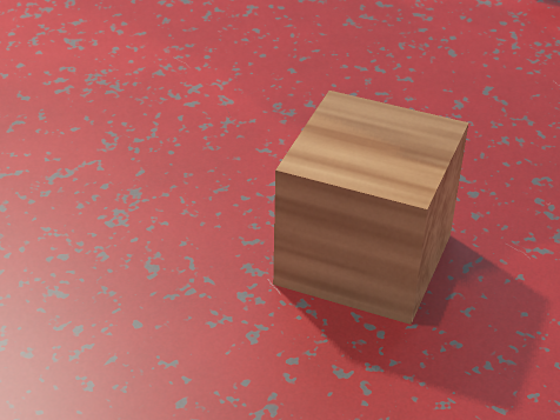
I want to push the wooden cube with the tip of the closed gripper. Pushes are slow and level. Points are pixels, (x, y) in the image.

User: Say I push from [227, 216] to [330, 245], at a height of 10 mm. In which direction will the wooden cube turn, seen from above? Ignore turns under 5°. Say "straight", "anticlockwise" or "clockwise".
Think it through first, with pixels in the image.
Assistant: In the image, it goes mostly right.
The center of mass is at [369, 205]. Projected to the push's height, it's at [366, 234].
The push's line passes below the center of mass.
Pushing right, below the center of mass, turns it counterclockwise.
Answer: anticlockwise
